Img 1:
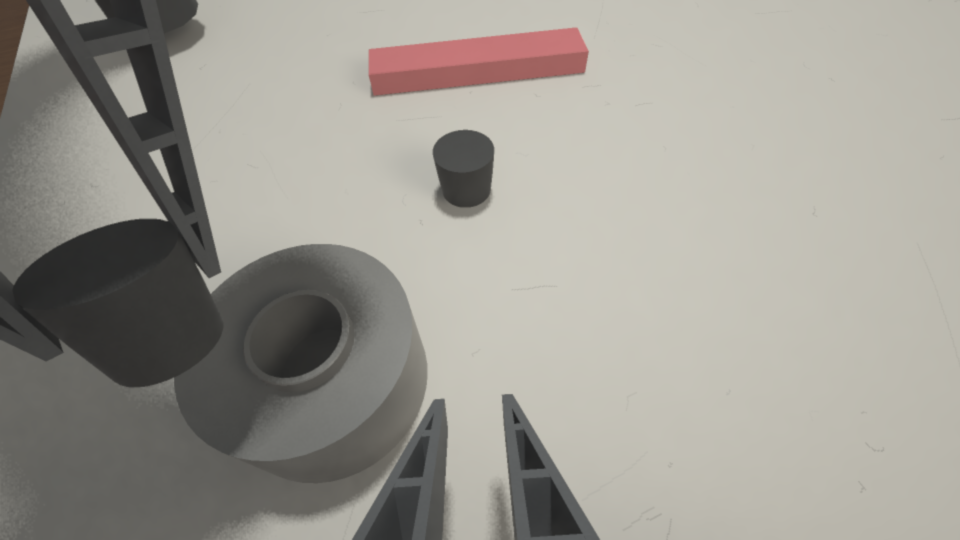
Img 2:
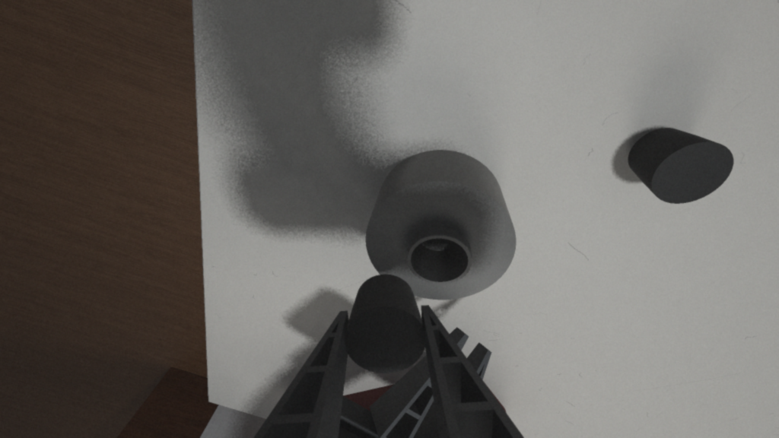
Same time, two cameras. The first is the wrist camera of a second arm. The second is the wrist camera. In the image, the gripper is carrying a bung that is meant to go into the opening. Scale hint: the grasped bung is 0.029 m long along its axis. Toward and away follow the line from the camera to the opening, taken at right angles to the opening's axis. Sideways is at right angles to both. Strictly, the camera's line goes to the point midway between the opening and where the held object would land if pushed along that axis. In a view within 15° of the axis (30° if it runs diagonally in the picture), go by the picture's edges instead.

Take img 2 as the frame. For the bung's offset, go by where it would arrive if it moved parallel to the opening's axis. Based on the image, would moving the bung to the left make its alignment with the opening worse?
Yes
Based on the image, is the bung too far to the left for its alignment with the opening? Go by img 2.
Yes
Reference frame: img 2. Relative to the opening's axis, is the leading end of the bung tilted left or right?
left
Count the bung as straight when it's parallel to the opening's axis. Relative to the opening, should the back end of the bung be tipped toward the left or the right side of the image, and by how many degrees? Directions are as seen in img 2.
Toward the left side, 8 degrees
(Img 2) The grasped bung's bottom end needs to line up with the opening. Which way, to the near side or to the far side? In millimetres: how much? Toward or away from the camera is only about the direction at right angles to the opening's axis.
1.4 mm to the near side
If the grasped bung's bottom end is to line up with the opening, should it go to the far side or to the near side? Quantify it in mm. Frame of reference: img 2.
1.4 mm to the near side
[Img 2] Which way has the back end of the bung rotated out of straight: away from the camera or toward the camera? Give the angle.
Toward the camera, 15°
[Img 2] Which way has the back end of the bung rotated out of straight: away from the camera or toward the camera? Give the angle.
Toward the camera, 15°
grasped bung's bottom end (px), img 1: (168,343)
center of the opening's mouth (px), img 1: (296,334)
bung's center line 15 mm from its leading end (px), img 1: (135,302)
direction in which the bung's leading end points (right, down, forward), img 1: [0.08, 0.76, 0.64]
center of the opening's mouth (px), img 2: (439,261)
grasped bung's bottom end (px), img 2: (385,299)
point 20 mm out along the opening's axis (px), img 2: (438,287)
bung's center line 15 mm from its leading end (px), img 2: (385,319)
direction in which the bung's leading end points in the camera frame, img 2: [-0.01, -0.33, 0.94]
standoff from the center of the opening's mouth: 30.8 mm
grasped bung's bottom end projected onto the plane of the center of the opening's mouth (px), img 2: (393,258)
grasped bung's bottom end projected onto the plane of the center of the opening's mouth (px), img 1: (226,383)
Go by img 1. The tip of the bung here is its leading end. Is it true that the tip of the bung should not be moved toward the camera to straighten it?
Yes
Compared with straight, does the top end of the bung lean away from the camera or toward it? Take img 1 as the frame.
away
